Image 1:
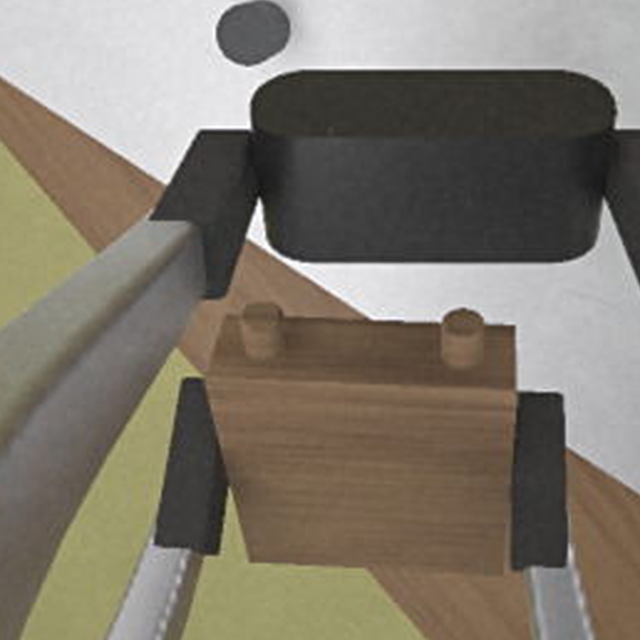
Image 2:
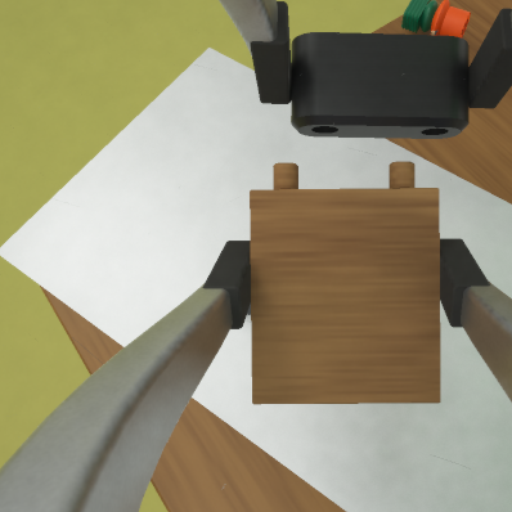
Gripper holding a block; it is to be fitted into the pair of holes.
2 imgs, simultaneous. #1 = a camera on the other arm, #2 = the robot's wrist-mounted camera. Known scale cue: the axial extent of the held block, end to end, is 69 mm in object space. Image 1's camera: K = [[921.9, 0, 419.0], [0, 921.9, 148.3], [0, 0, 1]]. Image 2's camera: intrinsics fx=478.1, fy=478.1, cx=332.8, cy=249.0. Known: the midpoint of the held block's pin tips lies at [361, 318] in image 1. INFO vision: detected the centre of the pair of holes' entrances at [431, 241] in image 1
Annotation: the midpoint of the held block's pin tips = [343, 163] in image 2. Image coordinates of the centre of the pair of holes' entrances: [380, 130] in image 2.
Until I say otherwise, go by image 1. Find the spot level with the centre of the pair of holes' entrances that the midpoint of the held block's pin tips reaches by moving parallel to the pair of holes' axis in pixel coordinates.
[358, 268]
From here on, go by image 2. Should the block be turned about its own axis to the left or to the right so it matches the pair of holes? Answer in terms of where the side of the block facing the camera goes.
right
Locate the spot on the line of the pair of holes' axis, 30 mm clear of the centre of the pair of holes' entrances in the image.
[379, 227]
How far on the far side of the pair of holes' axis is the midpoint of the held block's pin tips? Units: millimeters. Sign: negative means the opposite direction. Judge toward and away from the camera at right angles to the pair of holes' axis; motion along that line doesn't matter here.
-7.8
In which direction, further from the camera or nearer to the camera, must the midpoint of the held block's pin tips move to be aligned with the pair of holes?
further
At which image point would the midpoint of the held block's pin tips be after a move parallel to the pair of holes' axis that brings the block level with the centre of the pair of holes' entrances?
[343, 124]
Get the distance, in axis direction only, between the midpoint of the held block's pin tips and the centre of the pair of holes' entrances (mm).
11.7 mm
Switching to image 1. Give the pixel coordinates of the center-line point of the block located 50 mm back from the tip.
[374, 485]
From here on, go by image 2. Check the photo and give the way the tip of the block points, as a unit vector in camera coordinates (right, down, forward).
[-0.01, -1.00, -0.01]
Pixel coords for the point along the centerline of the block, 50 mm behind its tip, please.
[345, 331]
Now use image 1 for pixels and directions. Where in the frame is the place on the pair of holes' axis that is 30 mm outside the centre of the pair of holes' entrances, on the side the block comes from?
[430, 361]
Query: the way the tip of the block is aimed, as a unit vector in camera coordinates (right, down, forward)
[-0.02, -0.79, -0.61]
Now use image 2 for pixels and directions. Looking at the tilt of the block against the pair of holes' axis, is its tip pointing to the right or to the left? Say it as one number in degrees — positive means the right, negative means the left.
-1
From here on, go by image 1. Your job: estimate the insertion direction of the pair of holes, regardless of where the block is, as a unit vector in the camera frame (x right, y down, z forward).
[0.00, -0.81, -0.59]
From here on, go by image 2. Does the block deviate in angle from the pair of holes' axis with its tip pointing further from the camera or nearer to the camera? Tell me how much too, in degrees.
nearer, 1 degree
